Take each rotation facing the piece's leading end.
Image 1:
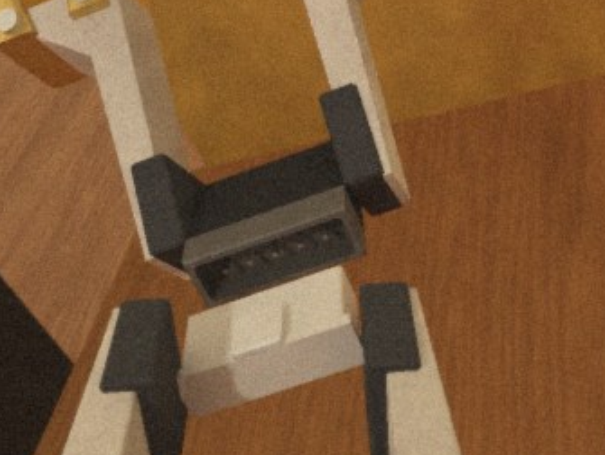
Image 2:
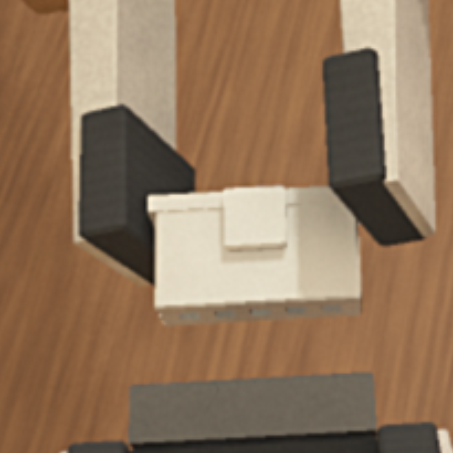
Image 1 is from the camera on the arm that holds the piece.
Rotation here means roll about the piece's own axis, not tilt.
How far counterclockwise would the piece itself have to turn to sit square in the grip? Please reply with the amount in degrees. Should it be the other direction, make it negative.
18
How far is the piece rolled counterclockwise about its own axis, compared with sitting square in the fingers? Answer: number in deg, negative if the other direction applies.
-18
